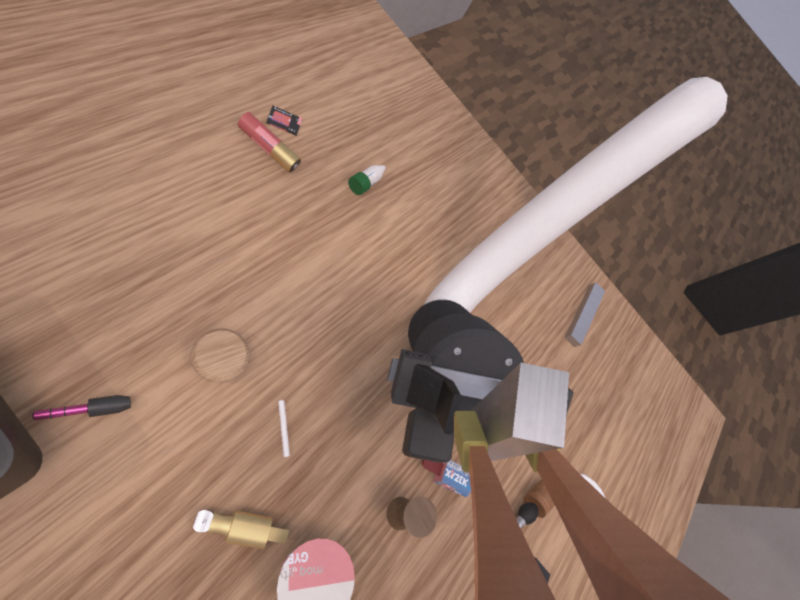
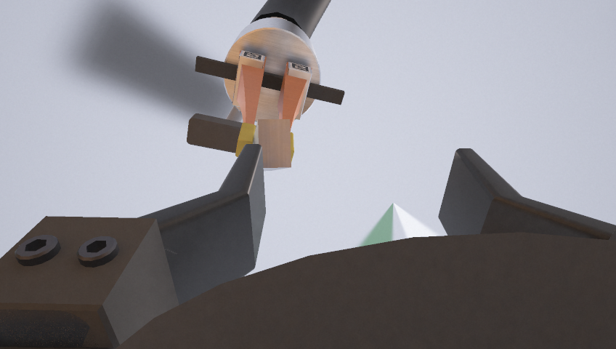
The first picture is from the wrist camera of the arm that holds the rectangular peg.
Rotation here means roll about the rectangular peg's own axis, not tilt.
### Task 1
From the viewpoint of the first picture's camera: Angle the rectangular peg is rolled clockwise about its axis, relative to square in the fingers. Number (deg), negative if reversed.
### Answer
12
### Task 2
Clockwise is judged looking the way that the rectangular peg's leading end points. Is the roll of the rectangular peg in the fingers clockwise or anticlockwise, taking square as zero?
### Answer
clockwise
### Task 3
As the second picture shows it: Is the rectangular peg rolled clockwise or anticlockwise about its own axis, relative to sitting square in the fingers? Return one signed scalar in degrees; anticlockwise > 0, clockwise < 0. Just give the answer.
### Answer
12
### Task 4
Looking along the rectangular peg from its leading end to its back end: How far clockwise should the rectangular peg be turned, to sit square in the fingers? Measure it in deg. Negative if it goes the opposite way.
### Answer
12
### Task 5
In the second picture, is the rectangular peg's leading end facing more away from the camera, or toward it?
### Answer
toward
